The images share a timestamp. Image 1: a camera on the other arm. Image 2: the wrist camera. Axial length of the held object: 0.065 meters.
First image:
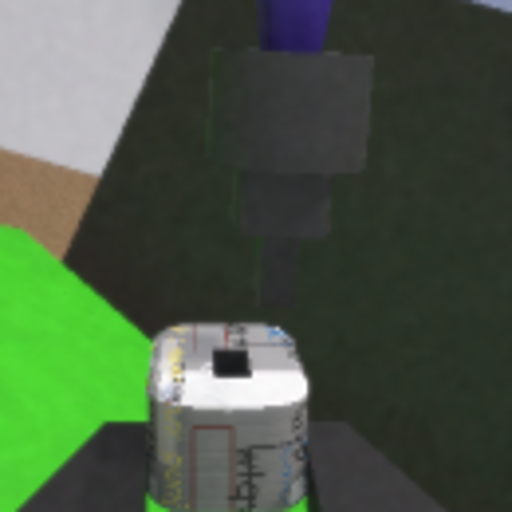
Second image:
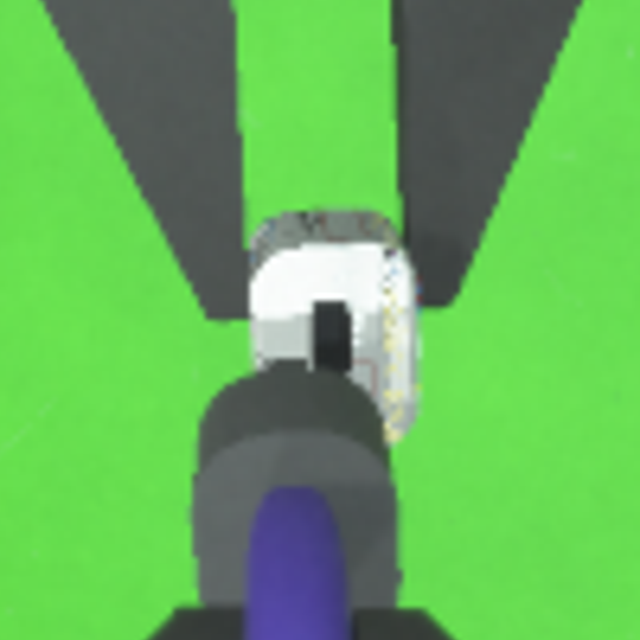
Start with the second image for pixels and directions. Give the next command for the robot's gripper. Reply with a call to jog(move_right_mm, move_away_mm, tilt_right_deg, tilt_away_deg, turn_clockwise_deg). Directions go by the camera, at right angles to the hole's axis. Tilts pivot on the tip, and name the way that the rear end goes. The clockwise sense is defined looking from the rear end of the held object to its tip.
jog(6.4, -2.6, 3, 1, 1)
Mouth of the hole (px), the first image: [231, 362]
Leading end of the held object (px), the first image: [272, 296]
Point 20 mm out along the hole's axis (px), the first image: [232, 224]
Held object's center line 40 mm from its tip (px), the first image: [291, 12]
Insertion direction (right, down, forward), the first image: [0.00, 0.98, 0.18]
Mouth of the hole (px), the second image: [331, 339]
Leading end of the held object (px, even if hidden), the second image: [290, 395]
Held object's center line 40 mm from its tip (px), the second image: [298, 579]
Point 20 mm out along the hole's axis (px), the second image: [347, 409]
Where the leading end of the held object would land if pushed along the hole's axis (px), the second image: [286, 366]
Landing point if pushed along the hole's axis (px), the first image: [271, 353]
